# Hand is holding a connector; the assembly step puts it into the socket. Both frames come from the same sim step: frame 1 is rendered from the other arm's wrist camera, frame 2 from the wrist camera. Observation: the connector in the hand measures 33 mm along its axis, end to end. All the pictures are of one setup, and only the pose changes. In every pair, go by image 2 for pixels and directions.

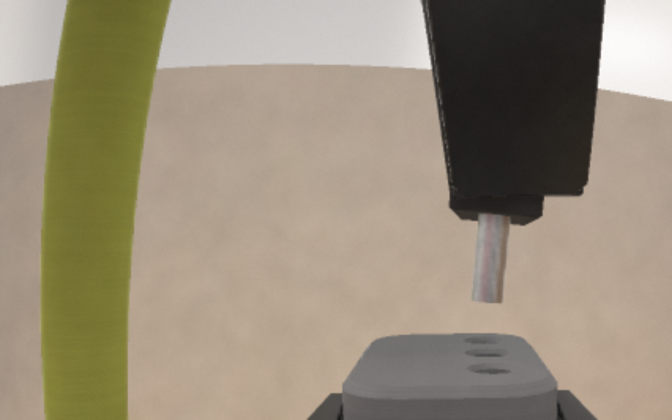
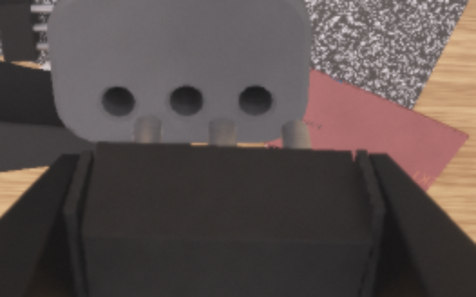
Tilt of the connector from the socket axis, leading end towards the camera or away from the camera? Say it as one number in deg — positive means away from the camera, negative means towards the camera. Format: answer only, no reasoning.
-6
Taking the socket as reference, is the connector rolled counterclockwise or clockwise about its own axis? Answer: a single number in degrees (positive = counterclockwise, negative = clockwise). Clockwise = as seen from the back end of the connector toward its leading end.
-3
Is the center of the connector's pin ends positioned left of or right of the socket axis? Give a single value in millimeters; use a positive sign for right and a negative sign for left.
+6
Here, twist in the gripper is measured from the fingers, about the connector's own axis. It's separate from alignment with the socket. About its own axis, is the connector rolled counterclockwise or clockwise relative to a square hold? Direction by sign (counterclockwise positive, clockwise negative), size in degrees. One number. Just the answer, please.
-3
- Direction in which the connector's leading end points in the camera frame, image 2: [-0.02, -0.64, 0.77]
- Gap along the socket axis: 9 mm

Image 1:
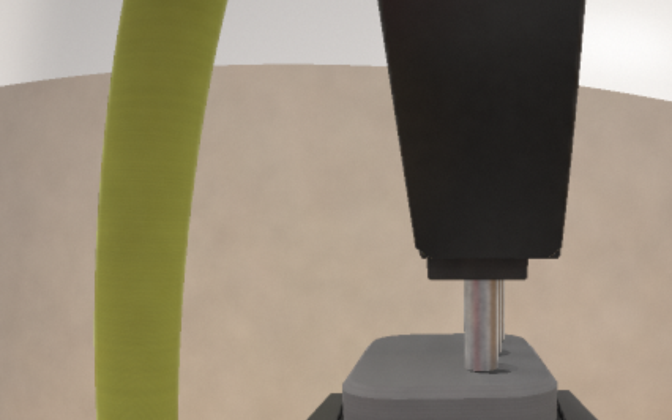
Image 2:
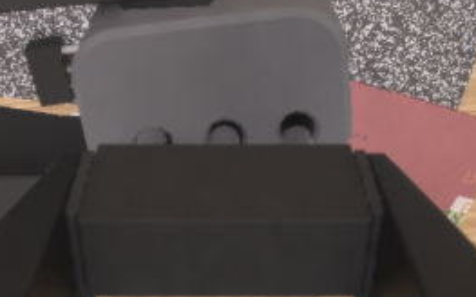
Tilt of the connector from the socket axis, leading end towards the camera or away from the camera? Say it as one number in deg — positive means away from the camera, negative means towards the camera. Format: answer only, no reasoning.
0
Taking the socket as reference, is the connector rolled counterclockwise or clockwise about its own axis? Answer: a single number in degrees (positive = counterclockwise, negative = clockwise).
-7
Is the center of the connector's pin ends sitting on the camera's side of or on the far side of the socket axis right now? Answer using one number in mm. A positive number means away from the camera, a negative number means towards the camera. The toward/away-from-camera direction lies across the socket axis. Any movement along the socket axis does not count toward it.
0
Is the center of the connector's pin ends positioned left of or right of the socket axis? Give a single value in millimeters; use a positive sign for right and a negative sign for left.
0
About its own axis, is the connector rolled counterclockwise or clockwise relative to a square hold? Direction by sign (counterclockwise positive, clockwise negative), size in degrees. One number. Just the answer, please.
0
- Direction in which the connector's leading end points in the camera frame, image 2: [0.00, -0.54, 0.84]
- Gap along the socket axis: 0 mm

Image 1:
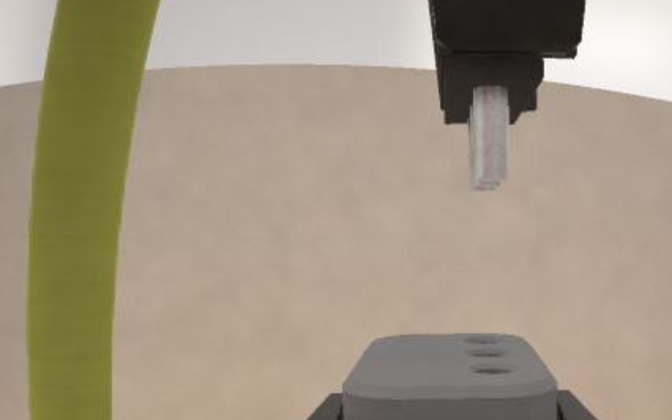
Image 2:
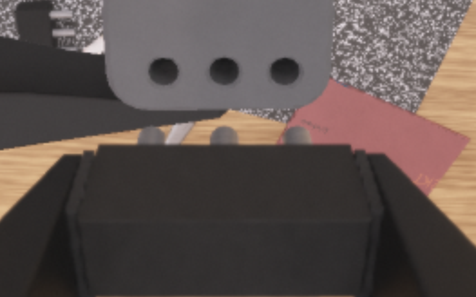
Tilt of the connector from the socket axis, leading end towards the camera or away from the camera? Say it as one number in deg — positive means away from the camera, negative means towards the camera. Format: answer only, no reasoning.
0
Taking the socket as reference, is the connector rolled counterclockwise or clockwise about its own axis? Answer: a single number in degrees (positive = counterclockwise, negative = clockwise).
0
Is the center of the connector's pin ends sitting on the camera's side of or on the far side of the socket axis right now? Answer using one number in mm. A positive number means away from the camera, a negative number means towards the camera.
0
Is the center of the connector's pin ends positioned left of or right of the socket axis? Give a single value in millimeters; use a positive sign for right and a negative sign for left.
0
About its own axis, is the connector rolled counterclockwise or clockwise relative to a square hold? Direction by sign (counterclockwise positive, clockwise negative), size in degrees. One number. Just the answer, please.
0
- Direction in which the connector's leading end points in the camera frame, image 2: [0.00, -0.54, 0.84]
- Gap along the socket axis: 27 mm

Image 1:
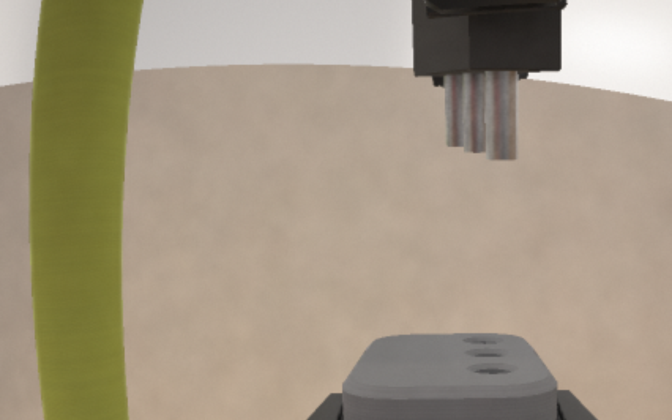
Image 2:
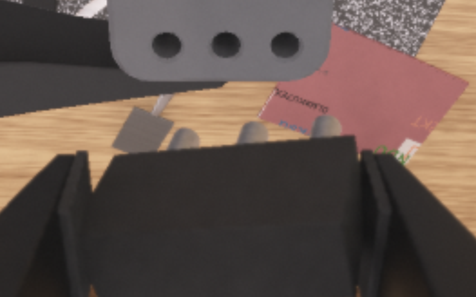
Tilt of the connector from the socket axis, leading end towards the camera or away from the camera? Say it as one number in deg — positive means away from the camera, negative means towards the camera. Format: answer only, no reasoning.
+1
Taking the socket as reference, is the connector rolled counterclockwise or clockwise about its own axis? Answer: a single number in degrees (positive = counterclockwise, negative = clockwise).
+14
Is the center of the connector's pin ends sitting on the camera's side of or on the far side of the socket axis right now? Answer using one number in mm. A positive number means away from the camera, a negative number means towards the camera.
-1
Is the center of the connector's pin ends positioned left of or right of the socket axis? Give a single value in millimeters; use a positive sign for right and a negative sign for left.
+5
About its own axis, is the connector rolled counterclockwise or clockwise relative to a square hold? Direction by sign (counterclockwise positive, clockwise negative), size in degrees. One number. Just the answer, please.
+14
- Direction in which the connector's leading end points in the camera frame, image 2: [0.22, -0.59, 0.78]
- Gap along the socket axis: 33 mm

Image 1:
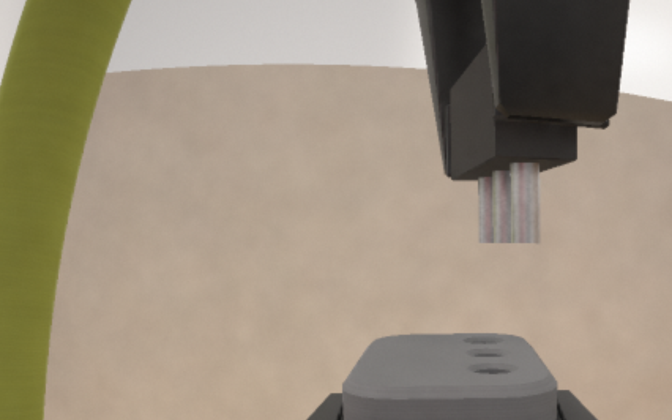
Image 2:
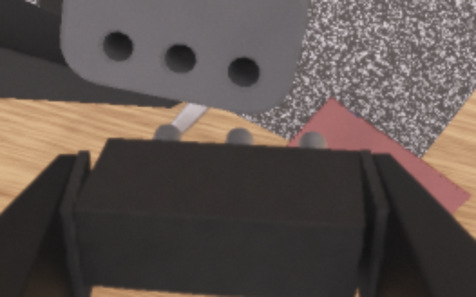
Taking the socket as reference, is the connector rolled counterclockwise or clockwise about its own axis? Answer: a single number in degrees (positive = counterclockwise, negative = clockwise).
+10
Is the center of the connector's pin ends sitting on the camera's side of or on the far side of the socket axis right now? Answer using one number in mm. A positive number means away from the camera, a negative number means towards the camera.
+2
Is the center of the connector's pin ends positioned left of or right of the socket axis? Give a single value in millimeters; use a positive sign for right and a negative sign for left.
+15
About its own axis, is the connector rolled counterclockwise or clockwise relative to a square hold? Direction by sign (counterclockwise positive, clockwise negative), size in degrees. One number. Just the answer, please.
0
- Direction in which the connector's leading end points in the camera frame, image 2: [0.11, -0.52, 0.85]
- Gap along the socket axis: 17 mm
